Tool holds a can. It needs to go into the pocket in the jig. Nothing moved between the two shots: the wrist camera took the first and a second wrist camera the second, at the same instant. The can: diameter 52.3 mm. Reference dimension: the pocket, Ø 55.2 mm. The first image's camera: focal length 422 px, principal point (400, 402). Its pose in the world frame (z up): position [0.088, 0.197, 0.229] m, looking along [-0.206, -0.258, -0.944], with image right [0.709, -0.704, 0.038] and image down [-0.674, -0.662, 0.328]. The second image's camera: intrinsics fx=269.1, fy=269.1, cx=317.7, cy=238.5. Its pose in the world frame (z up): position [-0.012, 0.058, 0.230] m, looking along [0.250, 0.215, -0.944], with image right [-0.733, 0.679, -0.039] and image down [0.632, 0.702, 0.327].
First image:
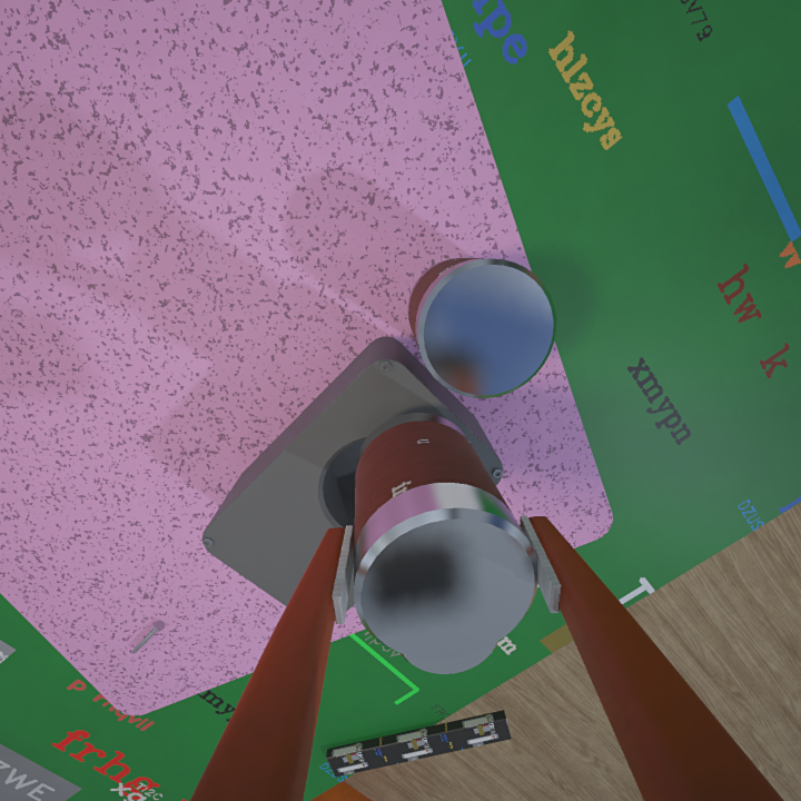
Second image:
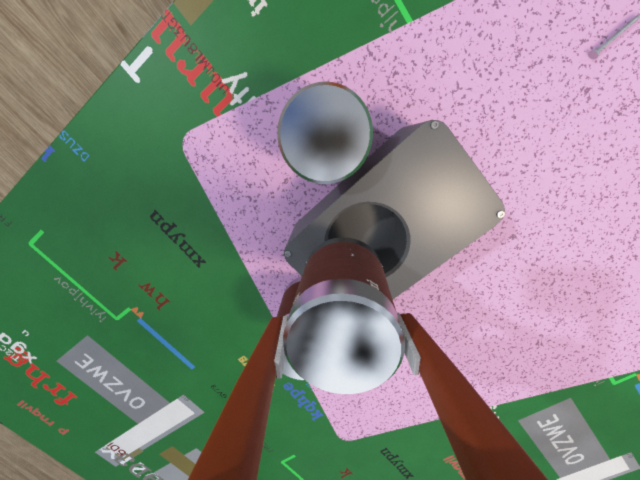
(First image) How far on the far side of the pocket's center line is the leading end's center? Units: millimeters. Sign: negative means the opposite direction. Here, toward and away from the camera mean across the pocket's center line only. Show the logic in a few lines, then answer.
The first image: leading end at (415, 466), pocket at (380, 492)
The second image: leading end at (343, 272), pocket at (366, 244)
Let g be the gap along the axis, d the offset away from the first image's camera, and s the offset to the right in the first image
s ≈ 16.4 mm
In the first image it looks -11.4 mm out along the axis: 0.52 g + 0.85 d - 0.07 s = -11.4
In the second image it looks 12.7 mm out along the axis: 0.37 g - 0.86 d - 0.34 s = 12.7
Solving: g = 8.8 mm, d = -17.5 mm
So: -17.5
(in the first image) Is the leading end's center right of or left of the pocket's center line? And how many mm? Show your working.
Leading end at (415, 466), pocket at (380, 492)
Gap along the axis ≈ 8.9 mm
Pushed straight in, it lands at (413, 457)
Its miss has a component of 35.1 px right
Scale that way ≈ 2.14 px/mm
Offset = 35.1 / 2.14 = 16.4 mm
So: right, 16.4 mm
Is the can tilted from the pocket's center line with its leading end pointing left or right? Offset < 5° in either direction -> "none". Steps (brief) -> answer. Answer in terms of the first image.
Leading end at (415, 466)
50 mm back along its center line: (434, 537)
If it were straight, that would be at (425, 538)
The difference has a component of 8.2 px right
At about 3.04 px/mm, that's 8.2 / 3.04 = 2.7 mm
Its back end leans asin(2.7 / 50) = 3° that way, so its leading end points left
So: none
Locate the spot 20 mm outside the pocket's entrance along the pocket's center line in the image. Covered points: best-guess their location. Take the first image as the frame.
(380, 517)
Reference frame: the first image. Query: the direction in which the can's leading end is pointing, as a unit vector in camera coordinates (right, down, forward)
[-0.09, -0.33, 0.94]
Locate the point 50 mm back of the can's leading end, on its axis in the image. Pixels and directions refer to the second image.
(342, 315)
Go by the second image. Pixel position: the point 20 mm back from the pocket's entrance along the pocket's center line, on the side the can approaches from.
(371, 255)
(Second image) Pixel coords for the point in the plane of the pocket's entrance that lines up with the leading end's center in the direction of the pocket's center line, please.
(342, 267)
